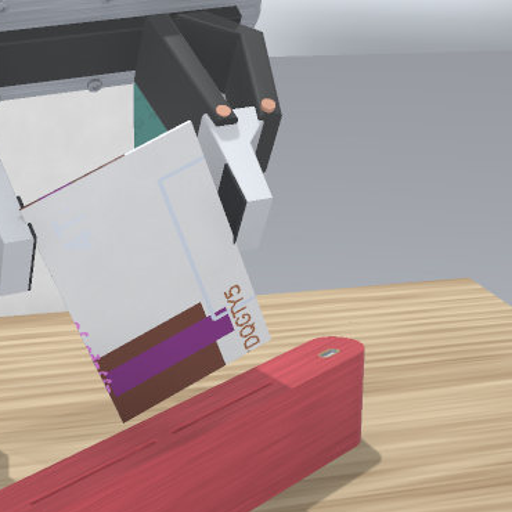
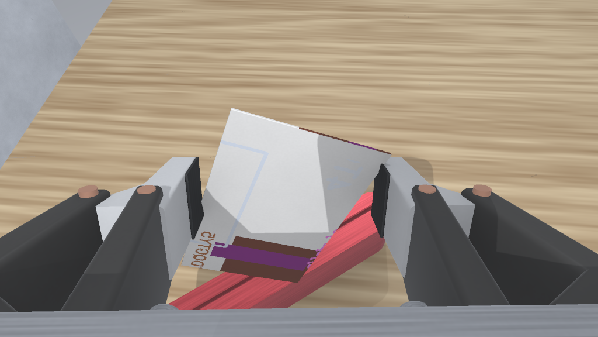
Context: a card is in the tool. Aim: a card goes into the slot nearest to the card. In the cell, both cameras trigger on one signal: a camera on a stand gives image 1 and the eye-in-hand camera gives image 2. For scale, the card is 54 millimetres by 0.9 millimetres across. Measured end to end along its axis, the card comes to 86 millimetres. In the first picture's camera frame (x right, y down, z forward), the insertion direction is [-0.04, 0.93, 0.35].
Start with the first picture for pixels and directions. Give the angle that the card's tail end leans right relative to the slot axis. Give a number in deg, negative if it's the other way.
-17.1
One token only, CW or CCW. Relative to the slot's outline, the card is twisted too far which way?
CW
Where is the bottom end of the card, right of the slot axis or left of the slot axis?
left
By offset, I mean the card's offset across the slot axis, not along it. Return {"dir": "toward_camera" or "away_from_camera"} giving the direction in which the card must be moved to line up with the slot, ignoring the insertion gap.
{"dir": "away_from_camera"}
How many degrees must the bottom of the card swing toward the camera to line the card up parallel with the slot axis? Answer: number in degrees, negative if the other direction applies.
21.6
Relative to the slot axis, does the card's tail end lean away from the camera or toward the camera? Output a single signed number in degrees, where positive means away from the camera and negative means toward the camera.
-21.6
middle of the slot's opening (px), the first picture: (224, 405)
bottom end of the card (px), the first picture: (198, 380)
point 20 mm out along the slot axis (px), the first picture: (225, 348)
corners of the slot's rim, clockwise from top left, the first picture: (170, 431), (270, 381), (274, 382), (174, 432)
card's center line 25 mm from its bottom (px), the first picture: (173, 323)
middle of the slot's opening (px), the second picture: (221, 293)
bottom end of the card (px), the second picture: (241, 273)
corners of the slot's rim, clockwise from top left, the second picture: (167, 323), (270, 263), (272, 266), (168, 326)
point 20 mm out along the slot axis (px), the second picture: (211, 280)
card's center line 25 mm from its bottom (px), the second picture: (258, 242)
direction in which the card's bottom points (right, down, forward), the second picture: [-0.37, 0.69, 0.62]
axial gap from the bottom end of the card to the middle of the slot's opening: 12 mm
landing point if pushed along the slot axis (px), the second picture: (246, 282)
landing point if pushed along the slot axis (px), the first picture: (198, 416)
